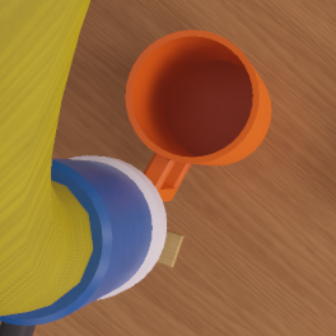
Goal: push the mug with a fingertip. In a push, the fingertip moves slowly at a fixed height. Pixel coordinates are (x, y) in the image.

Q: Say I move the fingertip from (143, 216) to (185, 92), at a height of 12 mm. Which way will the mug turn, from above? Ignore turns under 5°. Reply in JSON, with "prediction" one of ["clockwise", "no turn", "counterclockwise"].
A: {"prediction": "clockwise"}

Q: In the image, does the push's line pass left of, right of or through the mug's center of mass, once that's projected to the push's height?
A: Left of it

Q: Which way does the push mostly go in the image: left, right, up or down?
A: up
